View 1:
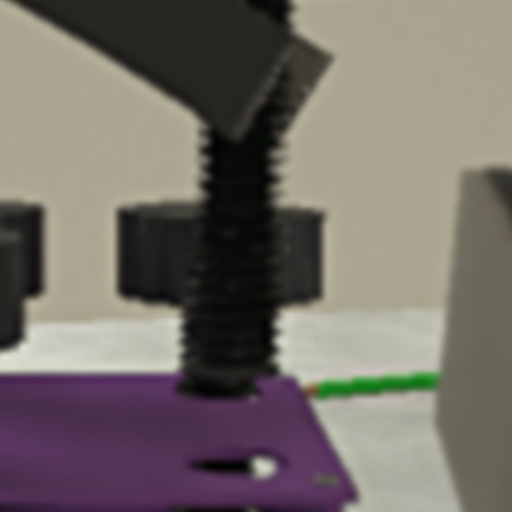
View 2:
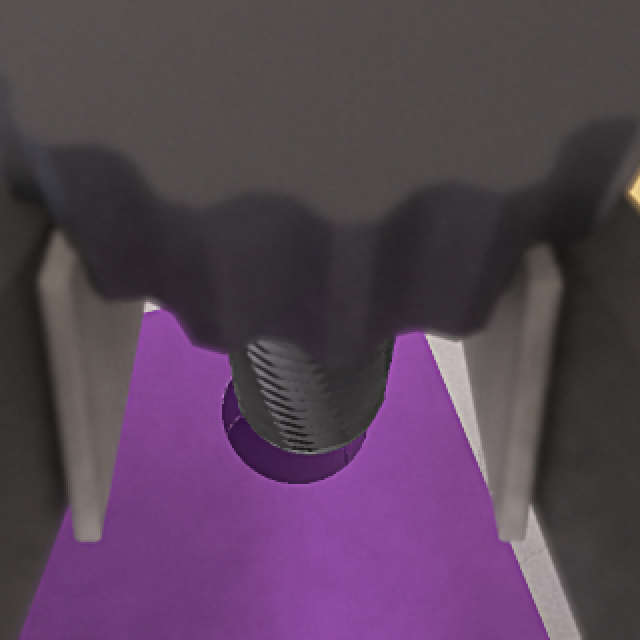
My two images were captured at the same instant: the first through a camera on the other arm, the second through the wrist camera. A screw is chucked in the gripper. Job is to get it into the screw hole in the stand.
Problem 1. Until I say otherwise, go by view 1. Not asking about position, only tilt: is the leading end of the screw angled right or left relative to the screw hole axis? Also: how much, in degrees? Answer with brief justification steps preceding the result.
Leading end at (230, 372)
30 mm back along its center line: (237, 213)
If it were straight, that would be at (234, 213)
The difference has a component of 3.8 px right
At about 5.38 px/mm, that's 3.8 / 5.38 = 0.7 mm
Its upper end leans asin(0.7 / 30) = 1° that way, so its leading end points left
Final answer: 1° left

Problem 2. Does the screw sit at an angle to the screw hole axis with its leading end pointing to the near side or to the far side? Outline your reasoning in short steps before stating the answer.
If it were straight, the screw would be seen about 79° from end-on
It's seen about 83° from end-on
Its upper end leans 83 - 79 = 4° to the far side, so its leading end points to the near side
Final answer: Near side

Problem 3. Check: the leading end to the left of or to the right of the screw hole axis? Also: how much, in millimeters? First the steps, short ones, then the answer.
Leading end at (230, 372), screw hole at (237, 461)
Gap along the axis ≈ 17.3 mm
Pushed straight in, it lands at (228, 461)
Its miss has a component of 8.8 px left
Scale that way ≈ 5.24 px/mm
Offset = 8.8 / 5.24 = 1.7 mm
Final answer: 1.7 mm left
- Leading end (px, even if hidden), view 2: (309, 382)
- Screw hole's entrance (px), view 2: (296, 409)
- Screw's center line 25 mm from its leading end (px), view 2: (311, 308)
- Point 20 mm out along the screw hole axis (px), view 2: (307, 362)
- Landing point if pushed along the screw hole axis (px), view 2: (299, 420)

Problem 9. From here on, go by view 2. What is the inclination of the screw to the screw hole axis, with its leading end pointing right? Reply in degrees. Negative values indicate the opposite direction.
4

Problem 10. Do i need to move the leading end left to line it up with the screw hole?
Yes

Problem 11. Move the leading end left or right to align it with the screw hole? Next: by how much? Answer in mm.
0.9 mm left
